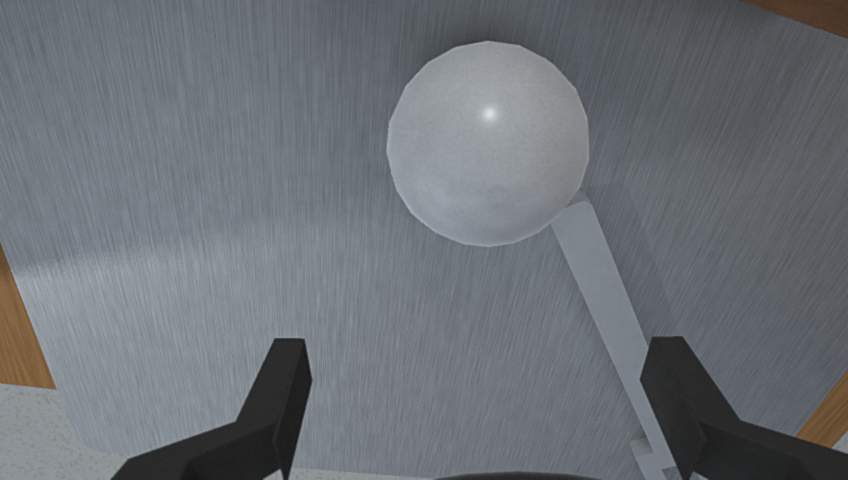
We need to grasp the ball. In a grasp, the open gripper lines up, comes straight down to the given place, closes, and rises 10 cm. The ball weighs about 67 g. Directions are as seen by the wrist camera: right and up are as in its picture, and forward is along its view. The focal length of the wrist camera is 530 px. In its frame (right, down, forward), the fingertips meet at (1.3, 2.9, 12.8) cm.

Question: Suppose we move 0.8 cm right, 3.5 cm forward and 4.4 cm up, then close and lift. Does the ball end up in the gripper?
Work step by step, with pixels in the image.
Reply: Open fingertips: (357, 192) and (622, 189)
Their height above the table: 3.6 cm
Way in: clear.
The fingers overlap it by 2.4 cm from their tips.
Width at the pads: 5.6 cm
Once gripped, the pads press on it about 15° from head-on.
Weight: about 67 g
Center of mass: (486, 147), 1.2 cm horizontally from the middle of where it's gripped
The pads can hold that.
Answer: Yes.
